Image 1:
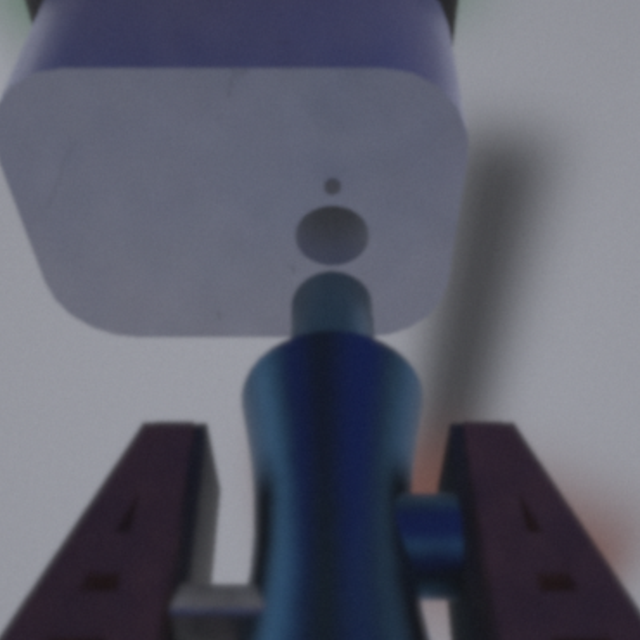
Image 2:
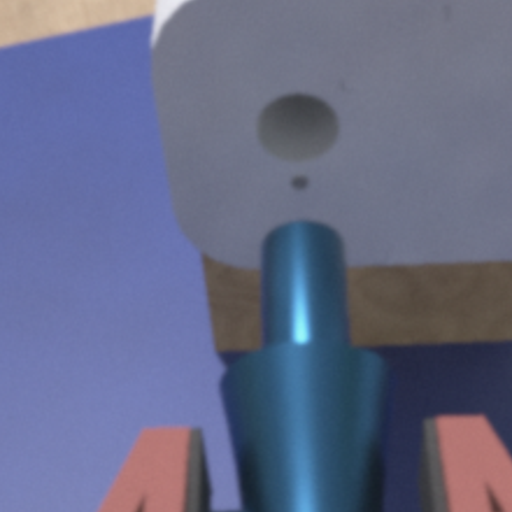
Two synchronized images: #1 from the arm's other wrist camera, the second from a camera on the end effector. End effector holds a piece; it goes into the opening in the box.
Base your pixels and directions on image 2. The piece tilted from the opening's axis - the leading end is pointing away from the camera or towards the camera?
towards
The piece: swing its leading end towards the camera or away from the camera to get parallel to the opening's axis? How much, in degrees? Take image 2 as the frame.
away, 10 degrees
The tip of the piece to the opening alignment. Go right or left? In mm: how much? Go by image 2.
0 mm
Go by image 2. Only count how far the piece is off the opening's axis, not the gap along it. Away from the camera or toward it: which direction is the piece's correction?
Toward the camera.
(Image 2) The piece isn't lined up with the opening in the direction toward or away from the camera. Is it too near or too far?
Too far
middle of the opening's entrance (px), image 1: [332, 236]
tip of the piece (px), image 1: [331, 304]
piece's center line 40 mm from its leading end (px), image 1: [332, 609]
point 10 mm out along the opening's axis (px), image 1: [332, 292]
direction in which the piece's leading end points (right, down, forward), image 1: [0.00, -0.69, 0.72]
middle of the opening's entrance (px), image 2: [297, 128]
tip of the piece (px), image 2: [302, 245]
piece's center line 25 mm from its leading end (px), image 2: [310, 462]
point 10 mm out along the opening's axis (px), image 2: [299, 187]
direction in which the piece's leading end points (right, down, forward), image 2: [-0.03, -0.88, 0.48]
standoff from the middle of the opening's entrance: 15 mm
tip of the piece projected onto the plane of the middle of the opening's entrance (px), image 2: [299, 151]
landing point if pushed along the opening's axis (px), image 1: [331, 215]
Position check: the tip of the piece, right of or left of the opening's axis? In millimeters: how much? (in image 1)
0 mm
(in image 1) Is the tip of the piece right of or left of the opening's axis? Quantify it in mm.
0 mm
